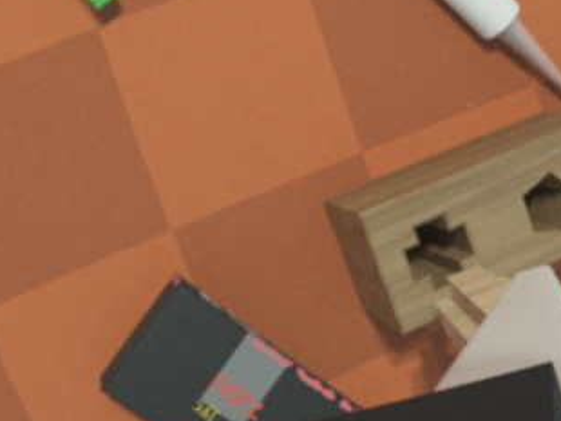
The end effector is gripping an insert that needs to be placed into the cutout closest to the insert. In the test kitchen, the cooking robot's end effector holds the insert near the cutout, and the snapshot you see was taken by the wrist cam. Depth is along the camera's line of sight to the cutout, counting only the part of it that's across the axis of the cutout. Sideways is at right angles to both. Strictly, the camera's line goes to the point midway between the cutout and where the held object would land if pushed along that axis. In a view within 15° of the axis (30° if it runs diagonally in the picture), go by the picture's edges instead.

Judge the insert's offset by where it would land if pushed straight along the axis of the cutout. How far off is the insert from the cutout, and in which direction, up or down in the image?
7.3 mm down

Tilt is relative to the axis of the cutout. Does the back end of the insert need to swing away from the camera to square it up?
Yes

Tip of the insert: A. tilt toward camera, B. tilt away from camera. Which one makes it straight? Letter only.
A

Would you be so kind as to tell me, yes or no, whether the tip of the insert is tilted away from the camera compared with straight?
Yes
